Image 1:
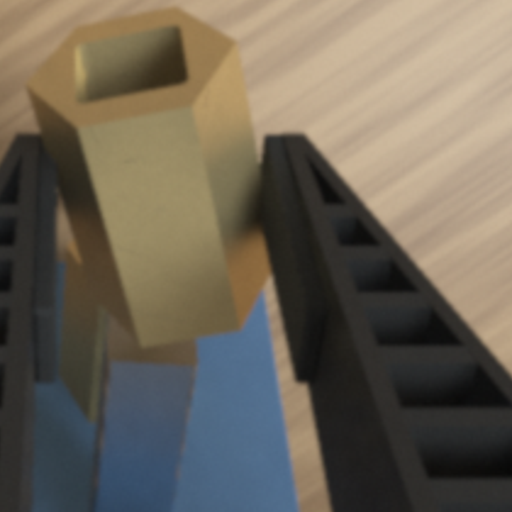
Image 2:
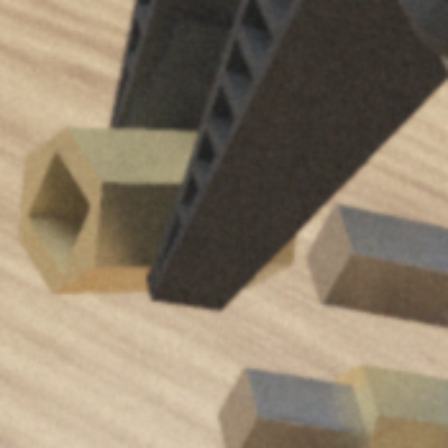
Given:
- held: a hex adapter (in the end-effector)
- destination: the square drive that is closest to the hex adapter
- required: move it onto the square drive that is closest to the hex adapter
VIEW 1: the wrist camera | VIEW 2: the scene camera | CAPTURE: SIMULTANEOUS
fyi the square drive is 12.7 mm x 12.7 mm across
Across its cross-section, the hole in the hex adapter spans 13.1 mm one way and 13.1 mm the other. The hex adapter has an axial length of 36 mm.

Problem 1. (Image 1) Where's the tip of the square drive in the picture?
(151, 329)
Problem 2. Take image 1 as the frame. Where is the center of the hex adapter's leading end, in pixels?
(183, 279)
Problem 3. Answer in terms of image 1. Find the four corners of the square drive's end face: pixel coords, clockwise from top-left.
(108, 295), (193, 300), (198, 366), (107, 361)
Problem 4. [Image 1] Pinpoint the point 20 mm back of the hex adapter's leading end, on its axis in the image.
(155, 165)
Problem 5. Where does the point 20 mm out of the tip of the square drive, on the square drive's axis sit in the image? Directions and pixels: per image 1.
(165, 224)
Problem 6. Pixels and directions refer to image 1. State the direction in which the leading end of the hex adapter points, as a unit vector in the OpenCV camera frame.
[0.23, 0.82, 0.53]
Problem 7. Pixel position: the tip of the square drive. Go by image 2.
(328, 253)
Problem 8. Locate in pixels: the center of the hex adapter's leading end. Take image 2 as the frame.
(258, 212)
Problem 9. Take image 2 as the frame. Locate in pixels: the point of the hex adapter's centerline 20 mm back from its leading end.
(150, 211)
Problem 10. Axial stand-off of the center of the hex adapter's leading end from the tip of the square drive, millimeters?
13.2 mm
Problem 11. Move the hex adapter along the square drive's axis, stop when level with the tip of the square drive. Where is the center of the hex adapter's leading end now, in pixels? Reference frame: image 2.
(332, 228)
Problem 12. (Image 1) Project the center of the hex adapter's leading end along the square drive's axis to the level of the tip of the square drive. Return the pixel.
(173, 346)
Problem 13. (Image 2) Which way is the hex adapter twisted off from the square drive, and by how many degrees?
Counterclockwise, 2°
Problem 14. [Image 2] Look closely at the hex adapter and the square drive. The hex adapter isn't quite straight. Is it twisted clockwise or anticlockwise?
anticlockwise
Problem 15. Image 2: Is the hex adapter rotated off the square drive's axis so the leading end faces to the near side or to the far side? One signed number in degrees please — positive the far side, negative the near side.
13
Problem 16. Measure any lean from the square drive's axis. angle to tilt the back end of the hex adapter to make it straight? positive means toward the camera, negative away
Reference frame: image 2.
-13°
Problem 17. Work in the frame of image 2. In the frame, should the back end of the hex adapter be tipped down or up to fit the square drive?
up
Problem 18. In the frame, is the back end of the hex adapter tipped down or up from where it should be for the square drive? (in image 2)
down
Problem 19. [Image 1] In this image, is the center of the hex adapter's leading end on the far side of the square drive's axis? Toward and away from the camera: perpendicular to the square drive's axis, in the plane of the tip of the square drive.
No
